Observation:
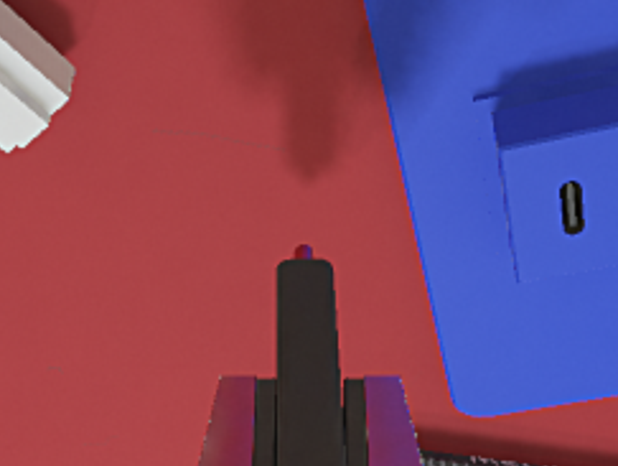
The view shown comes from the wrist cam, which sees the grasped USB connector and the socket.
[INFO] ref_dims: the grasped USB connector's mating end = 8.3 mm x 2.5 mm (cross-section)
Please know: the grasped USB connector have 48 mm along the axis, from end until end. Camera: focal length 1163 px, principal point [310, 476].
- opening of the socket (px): [572, 208]
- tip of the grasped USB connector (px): [303, 269]
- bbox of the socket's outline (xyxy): [559, 181, 584, 235]
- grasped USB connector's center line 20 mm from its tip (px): [307, 368]
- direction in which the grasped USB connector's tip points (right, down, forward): [-0.02, -0.71, 0.70]
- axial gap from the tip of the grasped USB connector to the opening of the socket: 2 mm
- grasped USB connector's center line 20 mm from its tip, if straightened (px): [303, 378]
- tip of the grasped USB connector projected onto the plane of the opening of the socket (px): [303, 260]
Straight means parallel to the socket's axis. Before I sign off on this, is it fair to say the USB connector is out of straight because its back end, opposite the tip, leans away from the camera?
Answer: No
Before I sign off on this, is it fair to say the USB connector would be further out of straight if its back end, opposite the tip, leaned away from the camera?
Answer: No
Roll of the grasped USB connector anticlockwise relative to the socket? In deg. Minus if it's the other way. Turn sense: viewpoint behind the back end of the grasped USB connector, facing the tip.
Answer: -14
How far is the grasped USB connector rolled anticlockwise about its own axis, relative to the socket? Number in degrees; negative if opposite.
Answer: -14
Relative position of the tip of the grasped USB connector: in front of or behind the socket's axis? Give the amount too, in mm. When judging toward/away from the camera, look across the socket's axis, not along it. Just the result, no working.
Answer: 2 mm behind
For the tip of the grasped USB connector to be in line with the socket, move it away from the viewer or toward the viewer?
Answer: toward
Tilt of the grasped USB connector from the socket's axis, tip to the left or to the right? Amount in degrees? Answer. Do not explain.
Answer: 2° left
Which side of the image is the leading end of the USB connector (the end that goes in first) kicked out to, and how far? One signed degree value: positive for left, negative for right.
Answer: 2°
